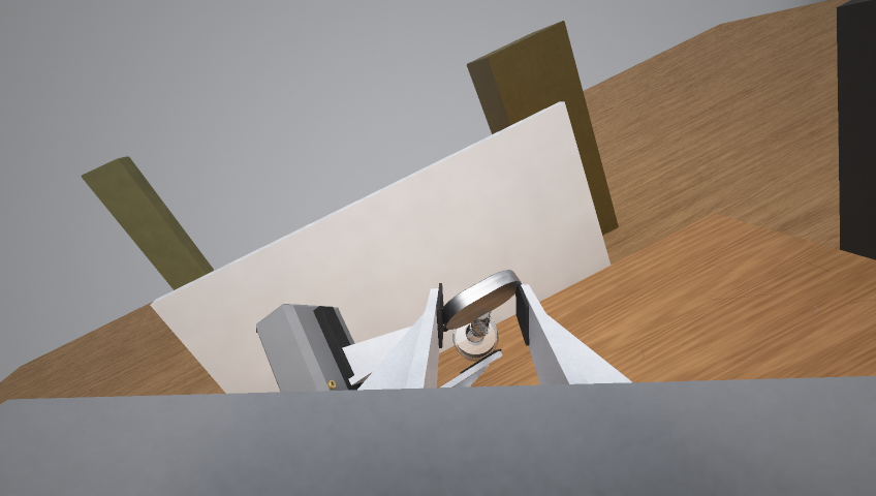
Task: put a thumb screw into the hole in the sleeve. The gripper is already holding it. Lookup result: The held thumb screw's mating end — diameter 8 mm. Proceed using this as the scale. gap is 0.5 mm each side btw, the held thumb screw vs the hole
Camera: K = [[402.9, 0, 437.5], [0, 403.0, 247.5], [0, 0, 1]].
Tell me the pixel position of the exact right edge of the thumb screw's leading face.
(488, 328)

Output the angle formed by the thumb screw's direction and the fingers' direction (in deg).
43 degrees

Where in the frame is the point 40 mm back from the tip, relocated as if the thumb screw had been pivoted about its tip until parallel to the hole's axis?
(479, 309)

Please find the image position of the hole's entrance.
(475, 332)

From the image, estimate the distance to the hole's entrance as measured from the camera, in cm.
19.8 cm

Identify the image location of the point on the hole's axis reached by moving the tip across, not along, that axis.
(474, 322)

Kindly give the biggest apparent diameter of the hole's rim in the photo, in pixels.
19 px

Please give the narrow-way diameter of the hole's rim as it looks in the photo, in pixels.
18 px

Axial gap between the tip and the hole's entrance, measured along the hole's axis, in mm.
Unclear from nearly end-on: probably 23 to 44 mm. A side view would help.

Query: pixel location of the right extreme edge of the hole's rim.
(484, 332)

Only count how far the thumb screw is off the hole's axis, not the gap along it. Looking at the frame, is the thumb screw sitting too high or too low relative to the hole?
Too low

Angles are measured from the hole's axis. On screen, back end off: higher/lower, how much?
Higher, 7°

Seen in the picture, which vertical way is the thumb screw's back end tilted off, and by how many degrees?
Up, 7°

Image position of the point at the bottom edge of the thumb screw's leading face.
(479, 337)

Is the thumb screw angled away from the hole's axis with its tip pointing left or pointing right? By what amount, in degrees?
Left, 1 degree

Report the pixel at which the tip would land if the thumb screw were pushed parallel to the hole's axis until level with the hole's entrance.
(478, 337)

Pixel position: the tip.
(479, 328)

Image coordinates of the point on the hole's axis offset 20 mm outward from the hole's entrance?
(475, 325)

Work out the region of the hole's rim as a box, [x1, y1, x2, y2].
[466, 322, 484, 341]

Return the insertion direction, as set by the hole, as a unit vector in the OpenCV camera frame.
[0.09, 0.34, 0.94]

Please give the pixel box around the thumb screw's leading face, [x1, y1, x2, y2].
[469, 319, 488, 337]

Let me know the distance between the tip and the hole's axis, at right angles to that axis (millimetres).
3.1 mm
